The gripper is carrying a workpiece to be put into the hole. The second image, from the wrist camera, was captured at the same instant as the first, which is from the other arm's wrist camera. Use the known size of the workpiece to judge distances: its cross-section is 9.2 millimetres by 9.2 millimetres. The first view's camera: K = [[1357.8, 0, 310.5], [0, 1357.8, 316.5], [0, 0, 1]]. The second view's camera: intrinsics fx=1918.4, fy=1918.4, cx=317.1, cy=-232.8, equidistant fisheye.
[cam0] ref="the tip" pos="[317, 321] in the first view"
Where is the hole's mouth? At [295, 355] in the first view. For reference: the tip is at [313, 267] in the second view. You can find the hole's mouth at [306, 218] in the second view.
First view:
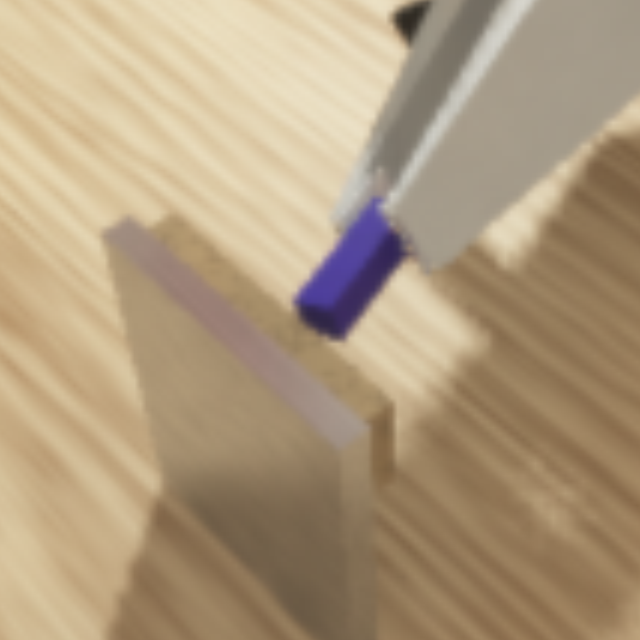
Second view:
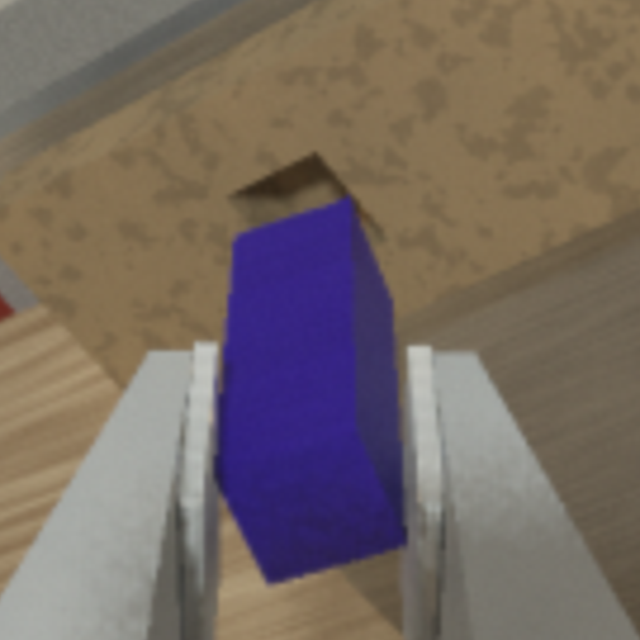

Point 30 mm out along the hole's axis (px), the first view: [410, 273]
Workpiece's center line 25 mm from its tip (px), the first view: [381, 238]
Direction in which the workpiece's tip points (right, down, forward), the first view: [-0.52, 0.67, -0.53]
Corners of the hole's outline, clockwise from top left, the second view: [224, 197], [316, 150], [389, 238], [296, 282]
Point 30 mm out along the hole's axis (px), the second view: [193, 476]
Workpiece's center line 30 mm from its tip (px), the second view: [311, 495]
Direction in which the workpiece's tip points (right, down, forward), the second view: [0.00, -0.23, 0.97]
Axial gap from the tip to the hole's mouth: 8.5 mm
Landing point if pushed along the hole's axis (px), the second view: [340, 201]
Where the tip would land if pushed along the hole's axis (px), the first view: [283, 345]
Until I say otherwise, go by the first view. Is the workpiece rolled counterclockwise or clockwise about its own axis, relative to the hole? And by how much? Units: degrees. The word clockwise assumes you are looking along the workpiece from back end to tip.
Clockwise, 16 degrees
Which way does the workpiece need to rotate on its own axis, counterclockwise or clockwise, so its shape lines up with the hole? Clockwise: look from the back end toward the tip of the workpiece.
Counterclockwise
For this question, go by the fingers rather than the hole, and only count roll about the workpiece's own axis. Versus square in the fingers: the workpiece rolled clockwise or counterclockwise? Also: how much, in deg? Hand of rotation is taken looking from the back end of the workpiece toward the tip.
Counterclockwise, 21 degrees
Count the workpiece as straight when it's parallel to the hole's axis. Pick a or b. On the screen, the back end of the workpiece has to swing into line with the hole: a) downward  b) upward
a
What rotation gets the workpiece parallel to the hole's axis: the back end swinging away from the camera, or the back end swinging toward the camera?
Toward
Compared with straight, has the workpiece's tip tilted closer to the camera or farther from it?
Closer to the camera.
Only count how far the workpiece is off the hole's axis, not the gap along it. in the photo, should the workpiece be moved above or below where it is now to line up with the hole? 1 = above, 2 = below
2
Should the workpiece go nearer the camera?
Yes
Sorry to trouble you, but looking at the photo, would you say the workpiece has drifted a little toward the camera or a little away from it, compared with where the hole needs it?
away
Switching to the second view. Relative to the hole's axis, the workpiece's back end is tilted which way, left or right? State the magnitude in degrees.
Right, 10 degrees
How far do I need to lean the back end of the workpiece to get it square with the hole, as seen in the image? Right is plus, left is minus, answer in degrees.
-10°
